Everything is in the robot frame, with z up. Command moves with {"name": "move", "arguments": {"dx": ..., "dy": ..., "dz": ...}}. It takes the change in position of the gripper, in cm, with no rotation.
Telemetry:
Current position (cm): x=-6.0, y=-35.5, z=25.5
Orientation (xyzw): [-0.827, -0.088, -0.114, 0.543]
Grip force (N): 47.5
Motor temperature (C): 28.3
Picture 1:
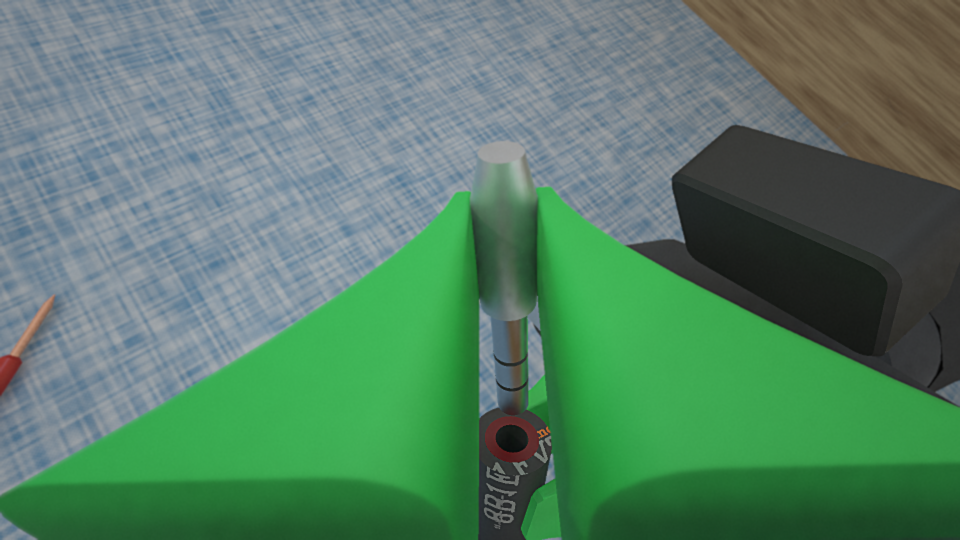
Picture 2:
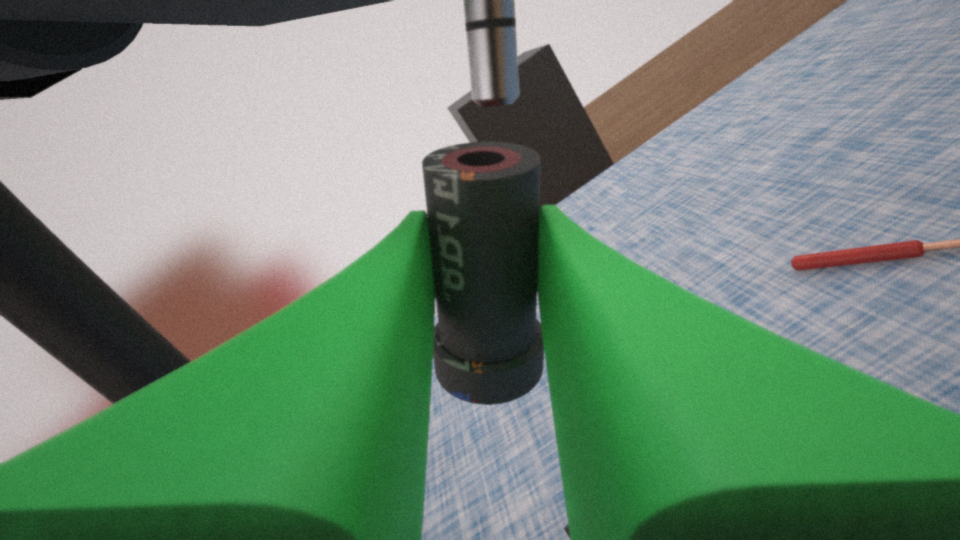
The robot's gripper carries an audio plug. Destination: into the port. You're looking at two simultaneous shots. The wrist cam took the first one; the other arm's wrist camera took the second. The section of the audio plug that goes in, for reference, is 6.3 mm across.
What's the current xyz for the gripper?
x=-6.0, y=-35.5, z=25.5

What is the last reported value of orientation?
[-0.827, -0.088, -0.114, 0.543]
